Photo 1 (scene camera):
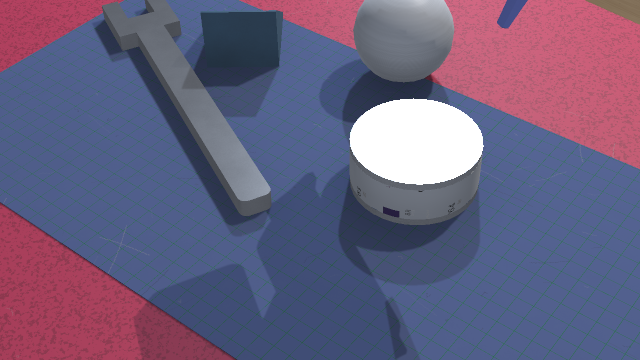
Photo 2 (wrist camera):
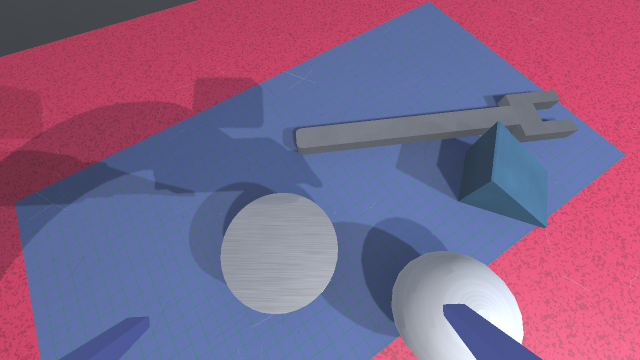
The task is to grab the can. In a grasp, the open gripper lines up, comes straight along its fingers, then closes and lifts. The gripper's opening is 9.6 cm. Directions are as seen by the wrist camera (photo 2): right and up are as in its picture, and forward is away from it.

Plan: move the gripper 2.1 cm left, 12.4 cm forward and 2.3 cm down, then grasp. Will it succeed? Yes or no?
Yes

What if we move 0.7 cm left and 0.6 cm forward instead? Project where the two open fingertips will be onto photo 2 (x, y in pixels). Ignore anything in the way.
(141, 311) and (414, 300)

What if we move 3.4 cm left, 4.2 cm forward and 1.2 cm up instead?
(138, 249) and (332, 241)
